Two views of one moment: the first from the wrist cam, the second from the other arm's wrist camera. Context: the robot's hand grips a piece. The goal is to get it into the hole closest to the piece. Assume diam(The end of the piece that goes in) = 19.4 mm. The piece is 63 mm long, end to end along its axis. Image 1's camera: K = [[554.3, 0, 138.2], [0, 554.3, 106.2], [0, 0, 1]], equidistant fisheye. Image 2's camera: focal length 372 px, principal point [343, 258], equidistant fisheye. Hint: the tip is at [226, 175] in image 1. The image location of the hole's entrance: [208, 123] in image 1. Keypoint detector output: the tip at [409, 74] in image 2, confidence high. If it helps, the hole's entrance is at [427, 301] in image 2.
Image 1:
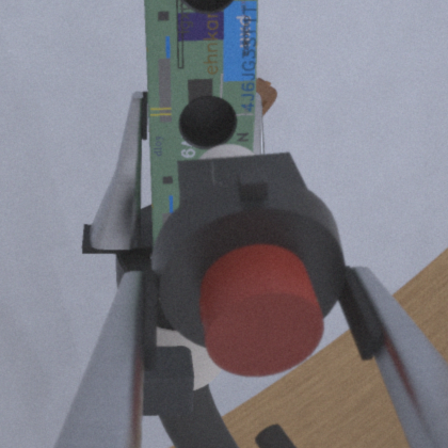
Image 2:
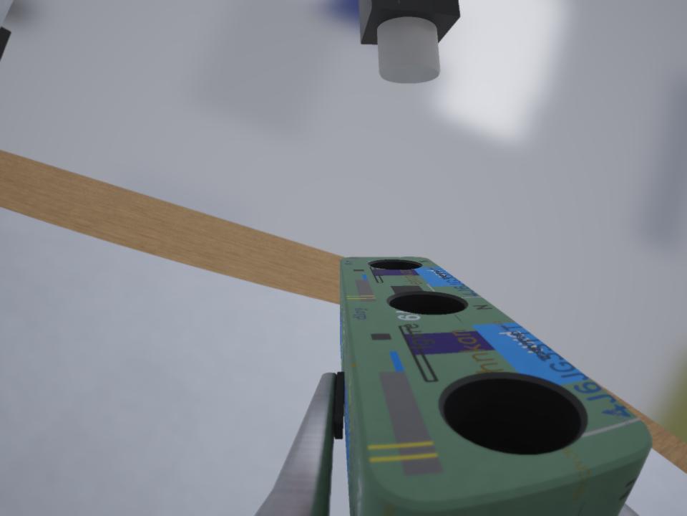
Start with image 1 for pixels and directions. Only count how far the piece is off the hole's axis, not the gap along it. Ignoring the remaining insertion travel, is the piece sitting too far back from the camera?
No.

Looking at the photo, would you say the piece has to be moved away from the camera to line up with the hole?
Yes

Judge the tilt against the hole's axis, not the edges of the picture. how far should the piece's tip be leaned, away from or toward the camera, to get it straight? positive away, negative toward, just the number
-2°

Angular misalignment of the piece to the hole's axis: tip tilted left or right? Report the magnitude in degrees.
right, 1°
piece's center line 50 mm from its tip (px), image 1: [255, 293]
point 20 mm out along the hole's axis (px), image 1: [214, 145]
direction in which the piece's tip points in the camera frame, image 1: [0.03, -0.36, 0.93]
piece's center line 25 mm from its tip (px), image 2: [405, 7]
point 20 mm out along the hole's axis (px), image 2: [430, 231]
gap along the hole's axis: 68.1 mm
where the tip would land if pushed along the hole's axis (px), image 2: [408, 288]
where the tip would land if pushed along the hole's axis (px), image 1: [201, 88]

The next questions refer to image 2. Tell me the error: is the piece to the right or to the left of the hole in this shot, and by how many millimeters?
To the left, 6.1 millimeters

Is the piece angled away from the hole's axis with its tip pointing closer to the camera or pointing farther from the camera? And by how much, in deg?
closer, 1°
